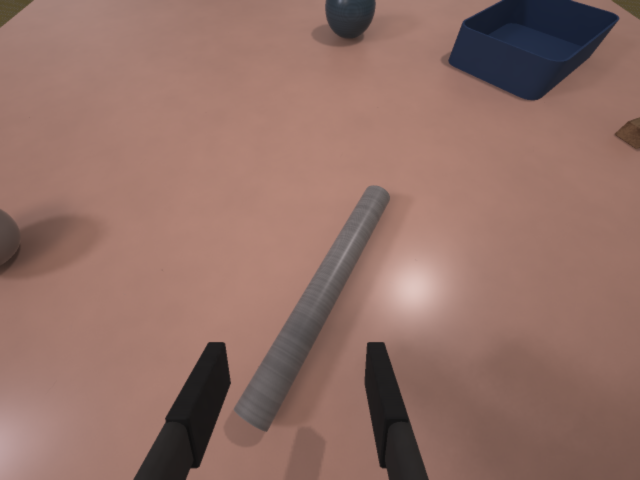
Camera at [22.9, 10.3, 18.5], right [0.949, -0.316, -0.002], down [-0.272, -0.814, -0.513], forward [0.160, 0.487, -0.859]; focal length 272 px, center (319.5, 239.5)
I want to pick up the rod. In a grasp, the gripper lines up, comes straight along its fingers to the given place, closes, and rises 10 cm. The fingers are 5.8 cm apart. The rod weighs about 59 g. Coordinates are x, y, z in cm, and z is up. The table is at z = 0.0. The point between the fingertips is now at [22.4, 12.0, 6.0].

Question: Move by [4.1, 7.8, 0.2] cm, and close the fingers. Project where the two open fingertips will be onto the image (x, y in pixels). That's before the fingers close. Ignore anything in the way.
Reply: [278, 199] and [378, 199]

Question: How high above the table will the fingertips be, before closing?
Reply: 6.1 cm

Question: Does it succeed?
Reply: No

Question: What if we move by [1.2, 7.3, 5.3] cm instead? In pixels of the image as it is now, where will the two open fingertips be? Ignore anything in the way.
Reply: [191, 145] and [338, 145]

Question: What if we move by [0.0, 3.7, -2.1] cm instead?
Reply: [229, 298] and [333, 298]

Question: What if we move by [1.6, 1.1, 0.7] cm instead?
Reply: [257, 321] and [392, 321]

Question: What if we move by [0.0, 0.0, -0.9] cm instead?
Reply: [234, 365] and [362, 365]

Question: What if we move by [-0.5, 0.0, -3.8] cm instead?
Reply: [239, 375] and [346, 375]

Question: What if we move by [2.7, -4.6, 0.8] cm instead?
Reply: [323, 475] and [498, 475]

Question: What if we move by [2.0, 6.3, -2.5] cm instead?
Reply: [257, 253] and [349, 252]
